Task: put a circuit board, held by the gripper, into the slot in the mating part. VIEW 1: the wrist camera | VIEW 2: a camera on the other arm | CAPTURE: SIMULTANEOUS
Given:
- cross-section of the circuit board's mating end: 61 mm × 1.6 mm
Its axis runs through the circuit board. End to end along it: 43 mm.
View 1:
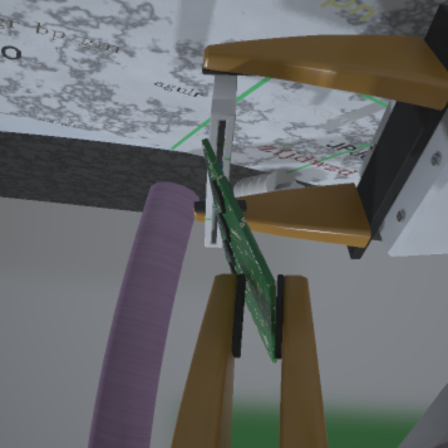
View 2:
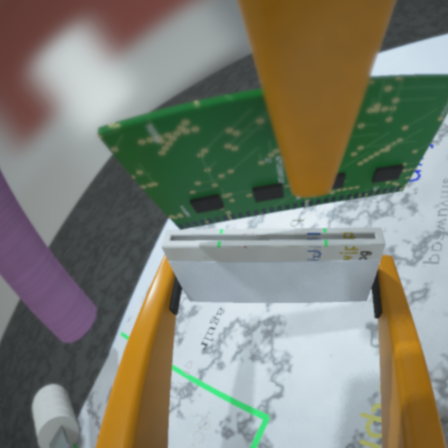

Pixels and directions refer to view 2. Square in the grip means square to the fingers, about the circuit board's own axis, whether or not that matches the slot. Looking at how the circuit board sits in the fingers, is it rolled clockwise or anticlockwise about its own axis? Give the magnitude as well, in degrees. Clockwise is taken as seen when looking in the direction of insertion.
1 degree clockwise
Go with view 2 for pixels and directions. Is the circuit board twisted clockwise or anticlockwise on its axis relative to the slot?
anticlockwise
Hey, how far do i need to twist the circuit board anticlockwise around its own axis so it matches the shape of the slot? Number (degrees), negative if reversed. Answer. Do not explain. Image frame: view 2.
-10
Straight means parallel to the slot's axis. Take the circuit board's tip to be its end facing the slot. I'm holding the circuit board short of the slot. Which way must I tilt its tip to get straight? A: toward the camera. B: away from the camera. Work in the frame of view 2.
A
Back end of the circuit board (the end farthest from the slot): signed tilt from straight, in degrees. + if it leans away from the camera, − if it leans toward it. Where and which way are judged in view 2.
-21°
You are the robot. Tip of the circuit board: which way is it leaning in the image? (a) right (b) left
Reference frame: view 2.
a
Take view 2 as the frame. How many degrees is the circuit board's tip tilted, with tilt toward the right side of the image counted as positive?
2°
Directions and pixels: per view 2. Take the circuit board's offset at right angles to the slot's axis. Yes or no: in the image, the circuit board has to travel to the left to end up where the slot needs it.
Yes
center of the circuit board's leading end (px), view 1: (217, 208)
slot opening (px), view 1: (217, 192)
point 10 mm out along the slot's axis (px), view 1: (215, 216)
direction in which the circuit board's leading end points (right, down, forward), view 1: [-0.42, -0.79, 0.44]
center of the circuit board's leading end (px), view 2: (292, 207)
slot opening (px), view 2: (270, 236)
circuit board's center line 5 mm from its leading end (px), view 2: (292, 198)
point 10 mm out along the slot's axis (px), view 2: (268, 212)
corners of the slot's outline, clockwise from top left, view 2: (173, 234), (373, 232), (374, 238), (171, 240)
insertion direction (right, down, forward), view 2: [0.00, 0.66, 0.75]
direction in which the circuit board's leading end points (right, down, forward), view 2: [0.00, 0.35, 0.94]
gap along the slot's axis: 12.2 mm
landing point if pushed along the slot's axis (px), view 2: (293, 237)
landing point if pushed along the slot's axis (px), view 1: (219, 179)
